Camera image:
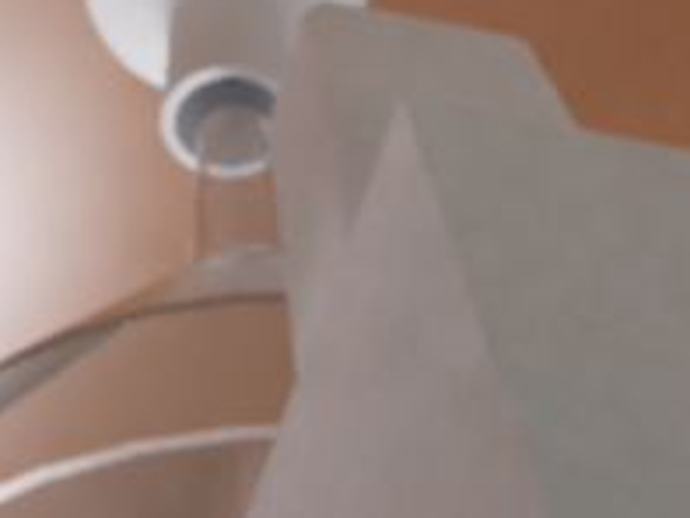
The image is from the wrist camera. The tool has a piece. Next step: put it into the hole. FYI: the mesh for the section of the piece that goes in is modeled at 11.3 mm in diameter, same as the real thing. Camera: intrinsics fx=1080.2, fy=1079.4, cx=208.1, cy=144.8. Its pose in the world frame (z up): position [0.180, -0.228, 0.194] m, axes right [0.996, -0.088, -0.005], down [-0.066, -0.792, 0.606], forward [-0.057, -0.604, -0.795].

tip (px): [234, 137]
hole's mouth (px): [229, 123]
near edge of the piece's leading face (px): [233, 105]
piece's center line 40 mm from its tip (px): [252, 370]
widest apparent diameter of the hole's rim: 112 px
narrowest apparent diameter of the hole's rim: 90 px
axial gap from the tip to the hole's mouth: 5.2 mm
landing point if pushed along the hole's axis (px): [233, 113]
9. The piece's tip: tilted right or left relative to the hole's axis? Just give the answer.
left
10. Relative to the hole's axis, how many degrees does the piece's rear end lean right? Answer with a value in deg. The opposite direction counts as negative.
2
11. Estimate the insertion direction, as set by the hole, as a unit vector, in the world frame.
[0.00, 0.00, -1.00]
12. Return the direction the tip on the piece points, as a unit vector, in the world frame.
[-0.03, -0.08, -1.00]
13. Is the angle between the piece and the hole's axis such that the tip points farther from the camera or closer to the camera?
farther
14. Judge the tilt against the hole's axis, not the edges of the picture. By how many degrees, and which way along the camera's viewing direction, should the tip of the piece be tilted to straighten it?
5° toward the camera
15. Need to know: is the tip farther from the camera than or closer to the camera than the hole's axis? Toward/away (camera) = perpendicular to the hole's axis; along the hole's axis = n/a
closer
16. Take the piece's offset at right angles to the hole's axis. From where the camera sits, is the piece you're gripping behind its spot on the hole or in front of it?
In front
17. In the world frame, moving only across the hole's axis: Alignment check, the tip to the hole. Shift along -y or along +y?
-y
